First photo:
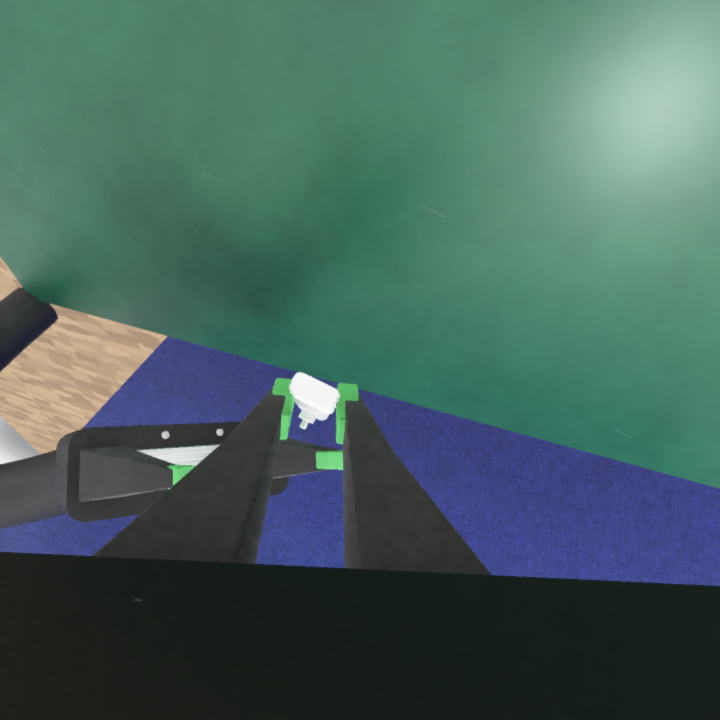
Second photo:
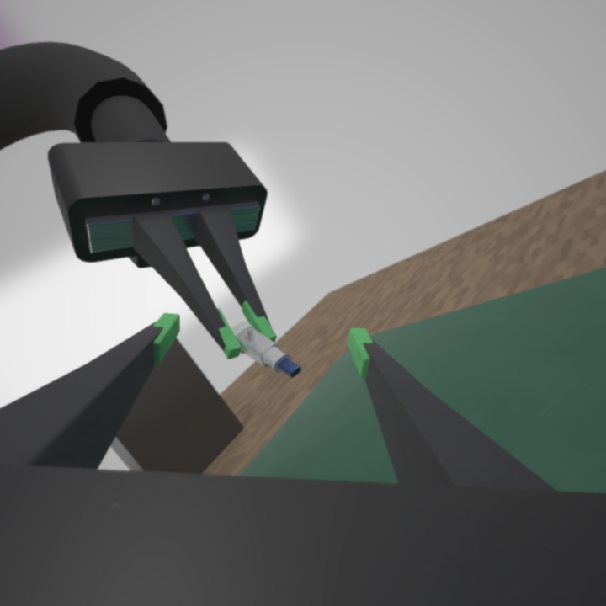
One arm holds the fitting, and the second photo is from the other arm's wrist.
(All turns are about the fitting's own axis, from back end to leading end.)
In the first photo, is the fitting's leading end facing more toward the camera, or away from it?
Away
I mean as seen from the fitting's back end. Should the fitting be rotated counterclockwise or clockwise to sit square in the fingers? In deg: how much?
Counterclockwise, 22 degrees
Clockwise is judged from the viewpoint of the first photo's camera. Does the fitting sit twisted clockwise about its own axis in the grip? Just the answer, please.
Yes
